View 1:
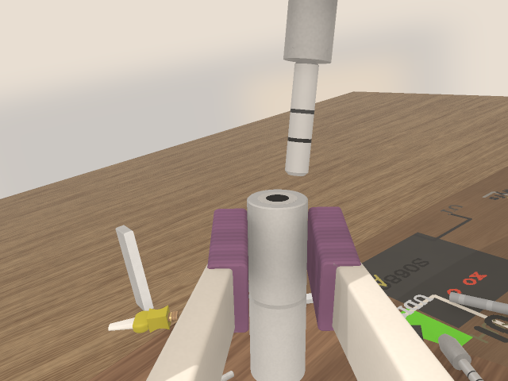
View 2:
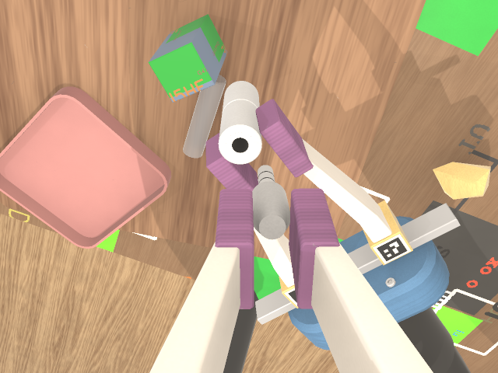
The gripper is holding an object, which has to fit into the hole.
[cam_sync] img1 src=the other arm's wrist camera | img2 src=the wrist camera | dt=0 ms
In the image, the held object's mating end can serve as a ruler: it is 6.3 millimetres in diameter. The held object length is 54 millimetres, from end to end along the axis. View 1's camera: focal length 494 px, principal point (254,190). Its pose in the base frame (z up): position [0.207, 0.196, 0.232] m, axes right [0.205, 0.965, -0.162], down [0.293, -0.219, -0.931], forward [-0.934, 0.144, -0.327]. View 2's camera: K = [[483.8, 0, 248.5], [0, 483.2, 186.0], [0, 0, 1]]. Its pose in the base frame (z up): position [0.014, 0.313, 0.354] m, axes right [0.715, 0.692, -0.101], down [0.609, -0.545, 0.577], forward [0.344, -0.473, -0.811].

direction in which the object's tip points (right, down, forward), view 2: [-0.01, -0.34, 0.94]
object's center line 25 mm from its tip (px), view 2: (268,193)
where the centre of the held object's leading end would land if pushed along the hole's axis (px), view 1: (295,211)

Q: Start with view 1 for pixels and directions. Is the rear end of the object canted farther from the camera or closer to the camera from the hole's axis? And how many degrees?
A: 8.2 deg farther
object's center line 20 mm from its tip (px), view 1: (303,99)
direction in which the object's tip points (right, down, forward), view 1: [-0.08, 0.98, 0.17]
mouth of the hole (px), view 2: (240,145)
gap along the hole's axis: 10.4 mm
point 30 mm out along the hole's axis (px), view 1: (277,96)
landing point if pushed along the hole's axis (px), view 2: (264,160)

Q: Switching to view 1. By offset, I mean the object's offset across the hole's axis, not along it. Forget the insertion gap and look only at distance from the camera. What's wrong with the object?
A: Too close to the camera.

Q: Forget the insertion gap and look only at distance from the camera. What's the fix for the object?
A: Move it away from the camera.
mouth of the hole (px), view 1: (277,198)
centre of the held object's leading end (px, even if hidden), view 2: (265,171)
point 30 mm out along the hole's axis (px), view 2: (239,179)
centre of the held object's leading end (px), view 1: (296,174)
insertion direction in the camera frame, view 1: [0.02, 0.95, 0.30]
